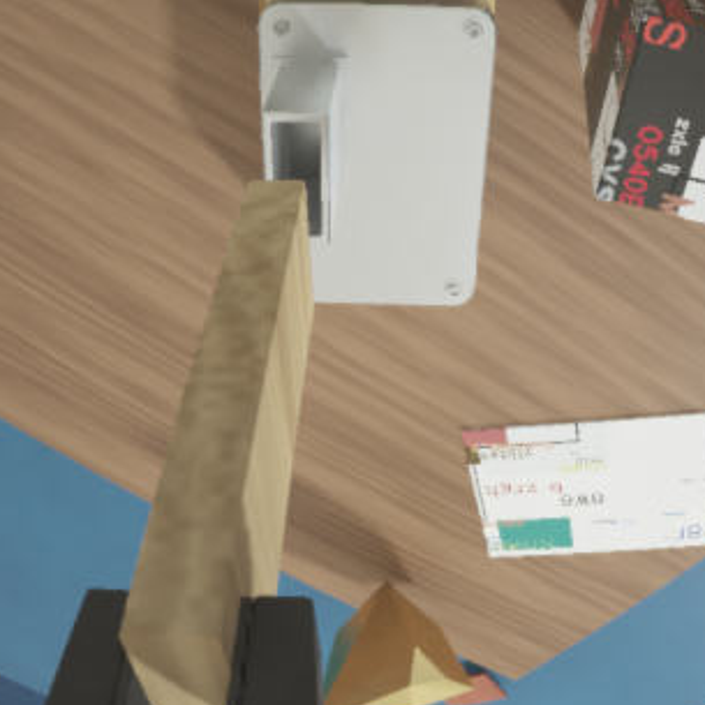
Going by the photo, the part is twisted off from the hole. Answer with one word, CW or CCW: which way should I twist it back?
CW

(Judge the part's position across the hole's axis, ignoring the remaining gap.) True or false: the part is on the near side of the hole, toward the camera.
True

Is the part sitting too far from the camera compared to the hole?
No

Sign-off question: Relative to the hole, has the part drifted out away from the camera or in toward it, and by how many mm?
In toward the camera, 4.1 mm
